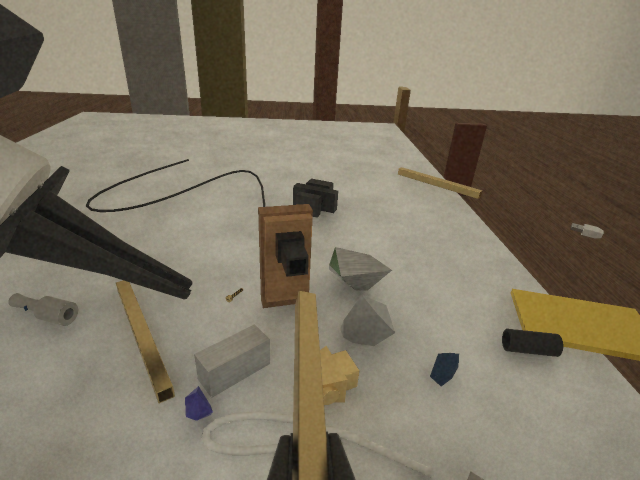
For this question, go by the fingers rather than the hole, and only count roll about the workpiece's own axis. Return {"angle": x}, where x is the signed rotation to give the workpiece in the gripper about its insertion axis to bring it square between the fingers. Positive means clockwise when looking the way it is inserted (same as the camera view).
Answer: {"angle": -15}
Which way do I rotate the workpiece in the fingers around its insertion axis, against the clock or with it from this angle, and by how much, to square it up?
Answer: Against the clock, 15°
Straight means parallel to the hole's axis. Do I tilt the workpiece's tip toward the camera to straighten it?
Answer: Yes.
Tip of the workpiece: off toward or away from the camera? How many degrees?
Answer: Away, 11°
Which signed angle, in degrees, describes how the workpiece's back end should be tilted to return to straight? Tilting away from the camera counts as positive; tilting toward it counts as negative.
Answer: +11°
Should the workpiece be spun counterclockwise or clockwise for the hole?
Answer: Counterclockwise
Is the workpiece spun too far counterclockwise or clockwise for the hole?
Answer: Clockwise
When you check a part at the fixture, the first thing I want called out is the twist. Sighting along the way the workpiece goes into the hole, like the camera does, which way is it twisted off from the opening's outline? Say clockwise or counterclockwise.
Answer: clockwise
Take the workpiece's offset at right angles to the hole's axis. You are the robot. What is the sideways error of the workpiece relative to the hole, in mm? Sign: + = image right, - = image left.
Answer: -2.8 mm
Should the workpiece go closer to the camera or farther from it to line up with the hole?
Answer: Farther
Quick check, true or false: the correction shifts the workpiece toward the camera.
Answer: False
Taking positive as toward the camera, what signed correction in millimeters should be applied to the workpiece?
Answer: -5.1 mm
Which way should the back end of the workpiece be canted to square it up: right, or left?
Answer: It should be canted right.
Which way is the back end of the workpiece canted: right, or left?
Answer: It's canted left.
